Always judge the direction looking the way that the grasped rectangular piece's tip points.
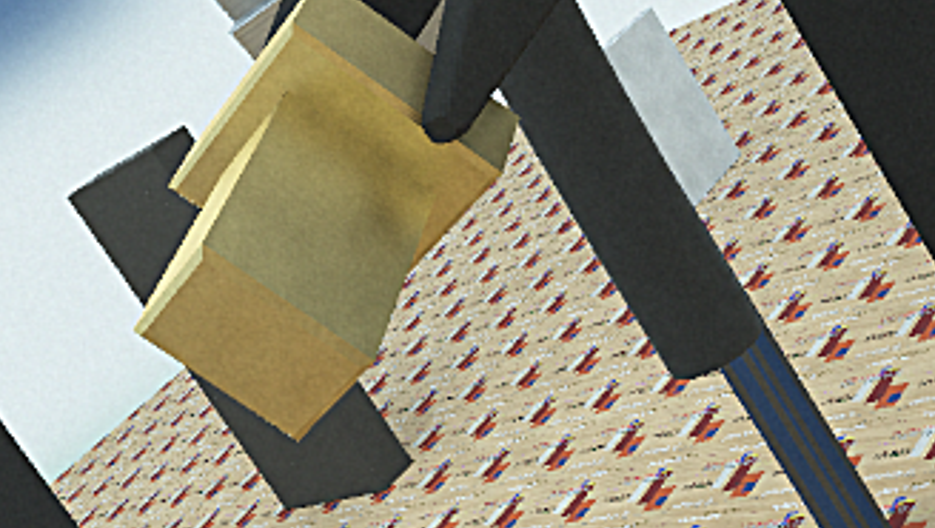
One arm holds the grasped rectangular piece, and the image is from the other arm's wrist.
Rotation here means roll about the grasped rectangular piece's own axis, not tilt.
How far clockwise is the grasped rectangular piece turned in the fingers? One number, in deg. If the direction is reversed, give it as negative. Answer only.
15
